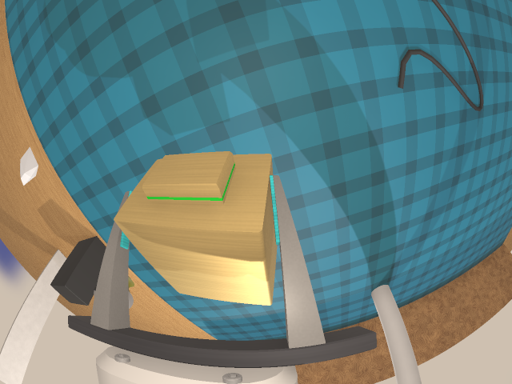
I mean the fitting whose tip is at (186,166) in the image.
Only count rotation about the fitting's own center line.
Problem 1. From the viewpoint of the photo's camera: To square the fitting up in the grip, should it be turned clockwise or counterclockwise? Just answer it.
Counterclockwise
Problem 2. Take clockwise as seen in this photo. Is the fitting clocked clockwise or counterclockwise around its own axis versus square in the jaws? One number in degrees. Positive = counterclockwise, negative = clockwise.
-8.3
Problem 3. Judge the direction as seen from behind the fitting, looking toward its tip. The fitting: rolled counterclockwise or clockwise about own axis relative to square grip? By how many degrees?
Counterclockwise, 8.3°
